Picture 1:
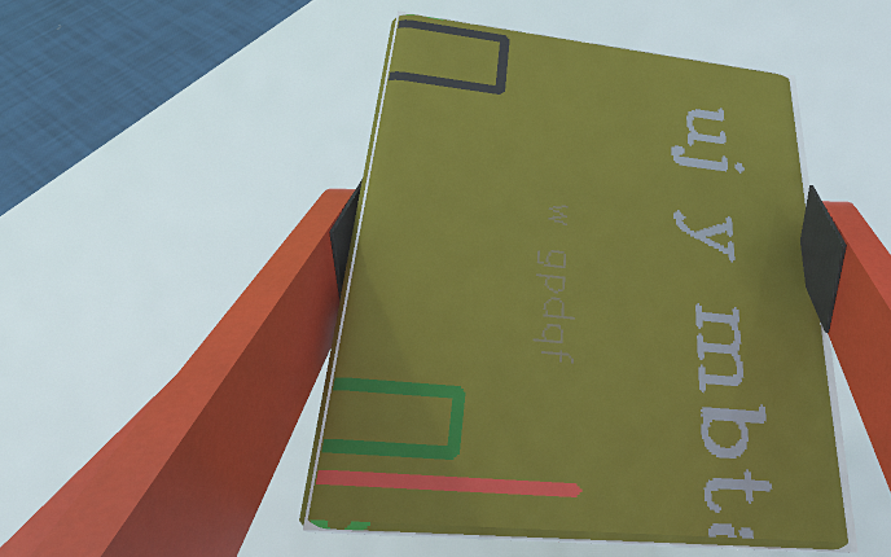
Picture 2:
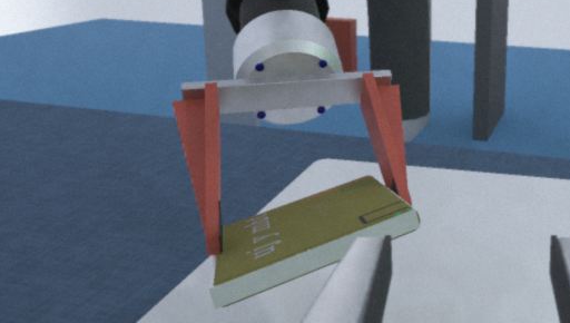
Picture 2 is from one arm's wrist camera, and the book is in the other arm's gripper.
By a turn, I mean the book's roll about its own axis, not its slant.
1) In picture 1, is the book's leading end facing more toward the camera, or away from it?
Away

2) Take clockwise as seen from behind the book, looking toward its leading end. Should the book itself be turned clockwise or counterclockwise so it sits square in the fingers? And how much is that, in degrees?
13° counterclockwise
